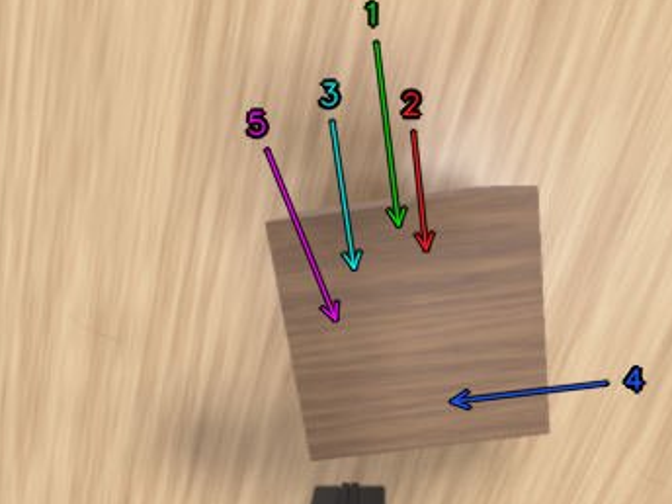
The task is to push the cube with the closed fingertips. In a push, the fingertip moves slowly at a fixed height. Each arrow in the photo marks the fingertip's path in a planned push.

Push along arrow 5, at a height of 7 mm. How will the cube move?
It slides, and turns counterclockwise by about 40° (seen from above).
